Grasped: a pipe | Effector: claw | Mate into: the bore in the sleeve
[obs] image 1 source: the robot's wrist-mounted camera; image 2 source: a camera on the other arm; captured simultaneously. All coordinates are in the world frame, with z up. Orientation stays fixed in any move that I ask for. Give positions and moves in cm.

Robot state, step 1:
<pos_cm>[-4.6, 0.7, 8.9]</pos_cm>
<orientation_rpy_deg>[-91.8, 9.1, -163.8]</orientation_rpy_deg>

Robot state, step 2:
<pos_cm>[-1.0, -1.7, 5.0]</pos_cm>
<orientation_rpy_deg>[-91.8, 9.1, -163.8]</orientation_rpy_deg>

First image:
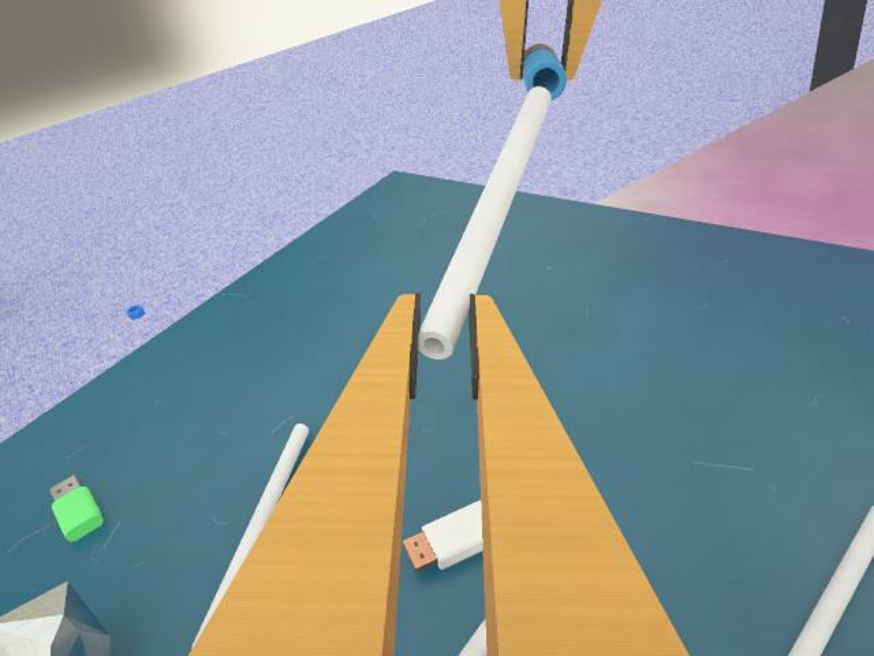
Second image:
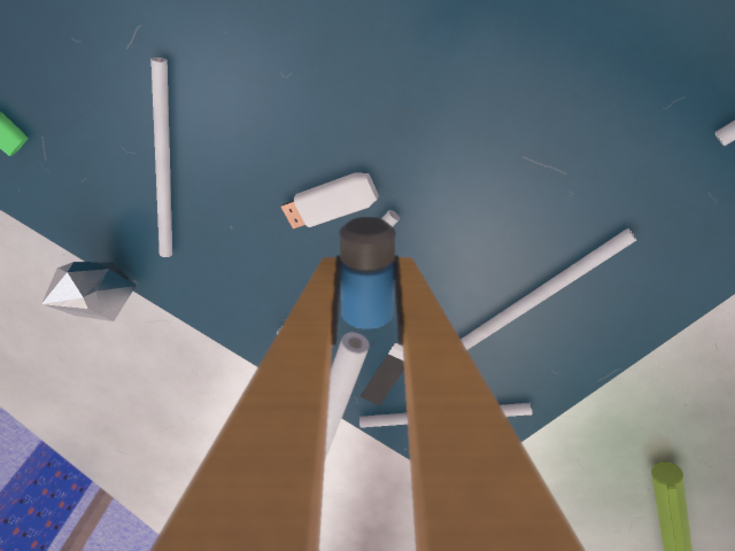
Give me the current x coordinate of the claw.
-1.0 cm
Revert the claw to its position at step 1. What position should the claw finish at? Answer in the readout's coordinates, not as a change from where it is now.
[-4.6, 0.7, 8.9]
